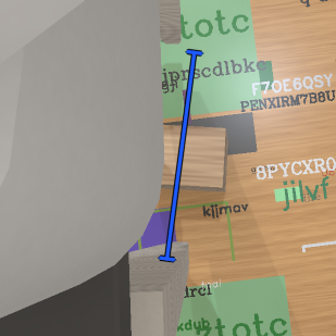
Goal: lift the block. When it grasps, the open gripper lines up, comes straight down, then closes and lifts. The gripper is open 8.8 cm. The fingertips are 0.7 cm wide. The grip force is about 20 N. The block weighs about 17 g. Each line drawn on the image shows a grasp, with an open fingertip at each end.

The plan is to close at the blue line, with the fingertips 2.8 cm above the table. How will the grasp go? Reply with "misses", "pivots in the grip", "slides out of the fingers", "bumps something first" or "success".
success
